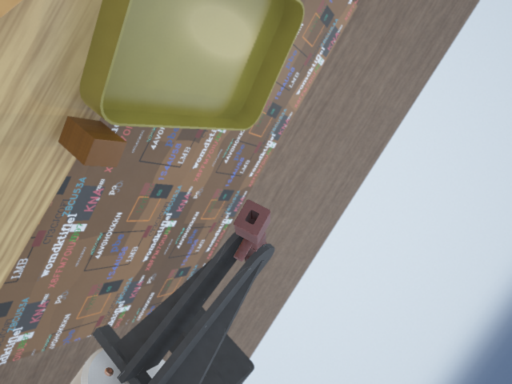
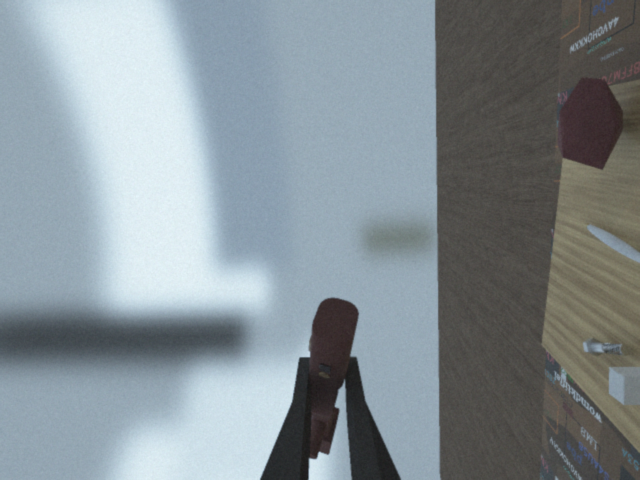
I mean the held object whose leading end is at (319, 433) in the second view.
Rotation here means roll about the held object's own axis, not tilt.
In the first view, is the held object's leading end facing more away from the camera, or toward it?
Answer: toward
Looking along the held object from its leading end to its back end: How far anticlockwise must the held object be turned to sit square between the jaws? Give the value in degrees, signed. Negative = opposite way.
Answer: -17
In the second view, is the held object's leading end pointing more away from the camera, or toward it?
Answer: away
